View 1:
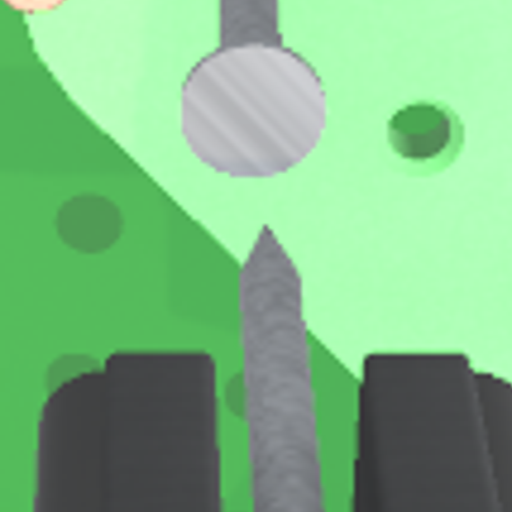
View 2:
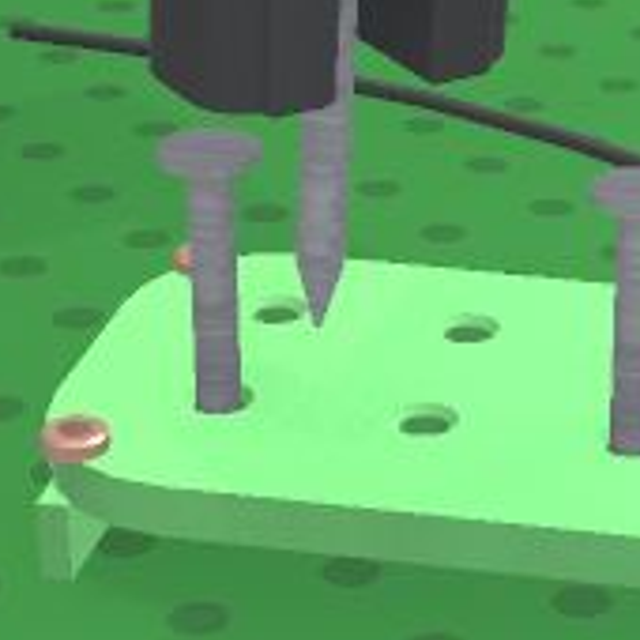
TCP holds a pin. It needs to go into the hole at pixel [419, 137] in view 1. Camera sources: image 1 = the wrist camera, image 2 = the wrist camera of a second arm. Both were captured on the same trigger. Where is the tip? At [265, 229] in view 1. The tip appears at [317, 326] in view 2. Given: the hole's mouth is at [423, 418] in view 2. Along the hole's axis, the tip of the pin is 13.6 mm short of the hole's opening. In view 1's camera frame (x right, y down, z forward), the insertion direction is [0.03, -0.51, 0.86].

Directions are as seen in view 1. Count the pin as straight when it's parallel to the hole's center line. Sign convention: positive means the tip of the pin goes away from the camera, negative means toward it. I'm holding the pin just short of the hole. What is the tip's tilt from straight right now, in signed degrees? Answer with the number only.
-4
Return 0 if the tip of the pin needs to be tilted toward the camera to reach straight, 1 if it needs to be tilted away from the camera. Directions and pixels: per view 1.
1
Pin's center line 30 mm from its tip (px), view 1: [286, 489]
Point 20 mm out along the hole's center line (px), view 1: [441, 266]
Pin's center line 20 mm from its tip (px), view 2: [326, 125]
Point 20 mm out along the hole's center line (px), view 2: [424, 228]
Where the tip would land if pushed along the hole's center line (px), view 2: [320, 456]
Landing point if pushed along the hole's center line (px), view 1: [261, 144]
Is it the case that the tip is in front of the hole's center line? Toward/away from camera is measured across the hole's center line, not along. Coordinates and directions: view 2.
Yes
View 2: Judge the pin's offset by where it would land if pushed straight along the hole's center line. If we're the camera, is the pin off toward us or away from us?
toward us
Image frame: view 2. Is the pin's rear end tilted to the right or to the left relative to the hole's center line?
Right
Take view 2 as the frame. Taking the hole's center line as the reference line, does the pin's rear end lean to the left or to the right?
Right
